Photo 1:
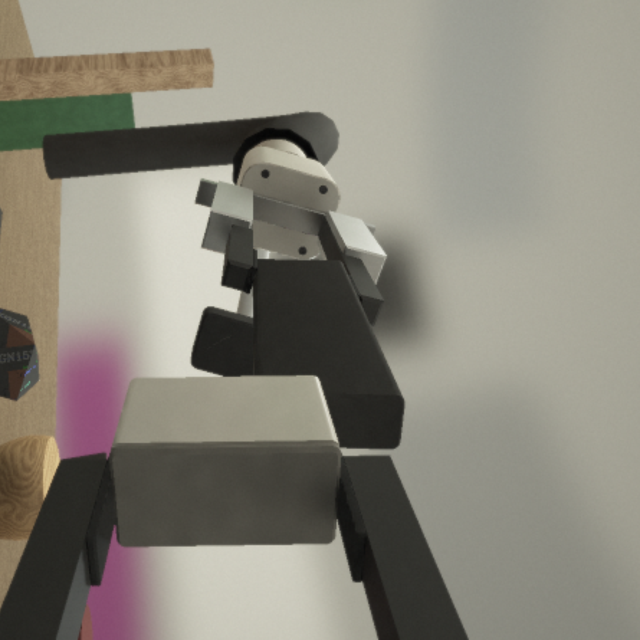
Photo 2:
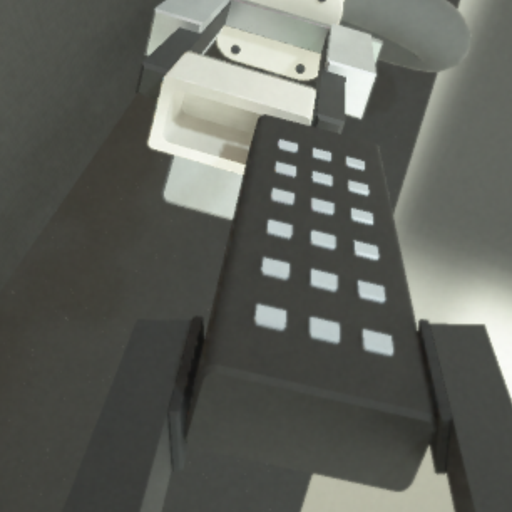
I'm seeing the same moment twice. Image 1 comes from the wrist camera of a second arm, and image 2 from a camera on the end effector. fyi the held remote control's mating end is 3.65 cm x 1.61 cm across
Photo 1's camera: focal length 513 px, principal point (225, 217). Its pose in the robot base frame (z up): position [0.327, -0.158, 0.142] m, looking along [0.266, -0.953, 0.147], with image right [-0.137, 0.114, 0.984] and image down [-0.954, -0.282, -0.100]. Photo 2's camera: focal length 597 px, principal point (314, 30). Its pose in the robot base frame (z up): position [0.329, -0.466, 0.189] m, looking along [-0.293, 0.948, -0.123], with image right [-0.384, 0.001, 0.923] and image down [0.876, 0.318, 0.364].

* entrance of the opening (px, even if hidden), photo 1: (225, 419)
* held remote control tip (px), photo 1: (328, 423)
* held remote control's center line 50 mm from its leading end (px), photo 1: (307, 323)
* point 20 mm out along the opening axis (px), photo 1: (224, 371)
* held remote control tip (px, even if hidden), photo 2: (313, 151)
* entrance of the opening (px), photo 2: (228, 132)
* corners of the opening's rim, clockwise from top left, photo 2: (173, 88), (297, 125), (281, 175), (160, 140)
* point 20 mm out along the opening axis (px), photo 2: (213, 165)
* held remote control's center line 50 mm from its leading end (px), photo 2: (311, 263)
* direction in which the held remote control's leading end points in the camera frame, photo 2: [0.00, -0.28, 0.96]
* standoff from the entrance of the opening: 1 mm
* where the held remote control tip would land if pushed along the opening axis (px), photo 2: (313, 150)
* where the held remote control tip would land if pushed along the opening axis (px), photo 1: (329, 426)
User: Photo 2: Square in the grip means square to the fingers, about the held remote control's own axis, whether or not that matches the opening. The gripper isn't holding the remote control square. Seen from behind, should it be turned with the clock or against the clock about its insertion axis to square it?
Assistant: It should be turned against the clock.
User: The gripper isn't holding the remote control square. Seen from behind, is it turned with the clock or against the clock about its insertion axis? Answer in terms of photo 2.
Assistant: It's turned with the clock.
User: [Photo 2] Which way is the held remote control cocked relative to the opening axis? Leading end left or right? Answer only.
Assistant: left
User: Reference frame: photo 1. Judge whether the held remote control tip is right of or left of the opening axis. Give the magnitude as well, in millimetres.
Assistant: right, 25 mm
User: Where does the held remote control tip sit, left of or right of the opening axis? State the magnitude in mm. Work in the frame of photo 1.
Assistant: right, 25 mm
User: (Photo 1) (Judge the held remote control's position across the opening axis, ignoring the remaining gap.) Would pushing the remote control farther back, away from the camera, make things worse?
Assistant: Yes
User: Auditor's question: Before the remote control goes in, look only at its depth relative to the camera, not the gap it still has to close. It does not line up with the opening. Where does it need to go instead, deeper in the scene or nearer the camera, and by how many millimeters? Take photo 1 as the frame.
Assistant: Nearer the camera, 6 mm
